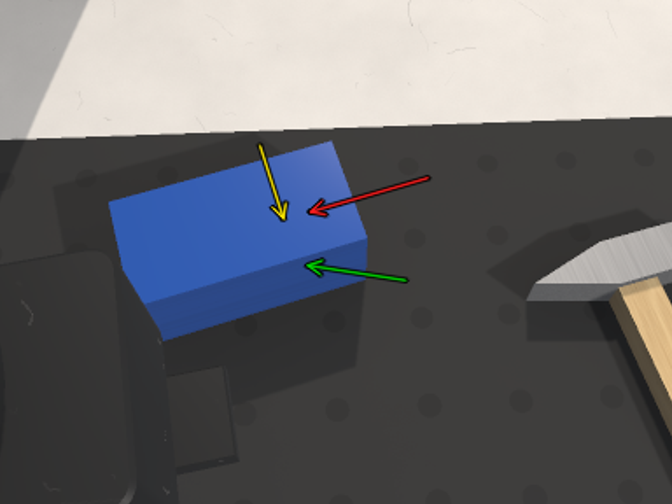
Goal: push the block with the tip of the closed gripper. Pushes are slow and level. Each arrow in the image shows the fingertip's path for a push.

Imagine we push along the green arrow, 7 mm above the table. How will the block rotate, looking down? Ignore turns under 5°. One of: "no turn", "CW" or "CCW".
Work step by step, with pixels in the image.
The push goes from (406, 280) to (307, 265).
In the image, it goes mostly left.
The center of mass is at (242, 242). Projected to the push's height, it's at (246, 256).
The push's line passes through the center of mass.
Pushing left, through the center of mass, slides it with almost no turn.
Answer: no turn
